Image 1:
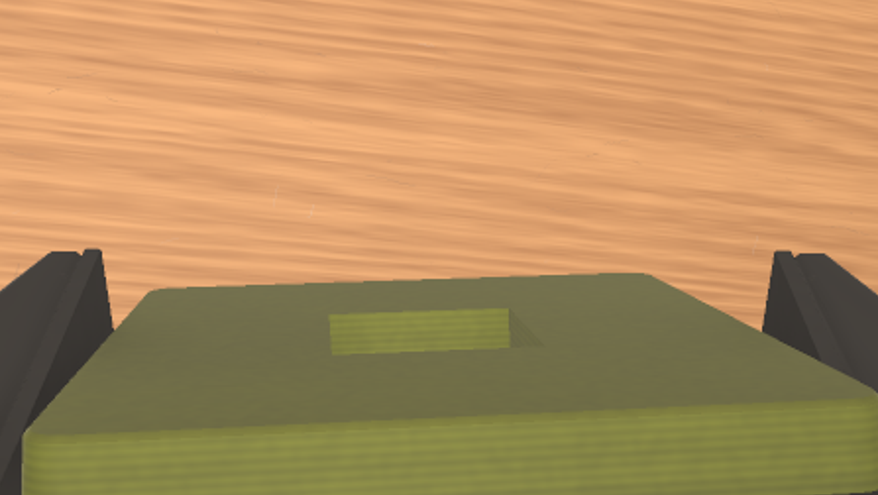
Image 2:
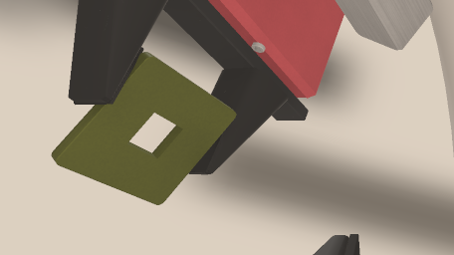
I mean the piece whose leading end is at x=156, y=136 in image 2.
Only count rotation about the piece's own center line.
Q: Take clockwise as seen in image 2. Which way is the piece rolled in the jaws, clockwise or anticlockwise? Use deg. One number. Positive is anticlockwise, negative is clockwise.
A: +6

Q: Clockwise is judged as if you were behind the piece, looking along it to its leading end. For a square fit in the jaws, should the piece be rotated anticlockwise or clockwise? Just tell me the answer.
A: Anticlockwise

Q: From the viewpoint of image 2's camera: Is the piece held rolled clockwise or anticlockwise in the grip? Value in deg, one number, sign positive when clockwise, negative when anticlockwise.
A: -6

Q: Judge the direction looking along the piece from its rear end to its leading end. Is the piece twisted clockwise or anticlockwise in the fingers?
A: Clockwise
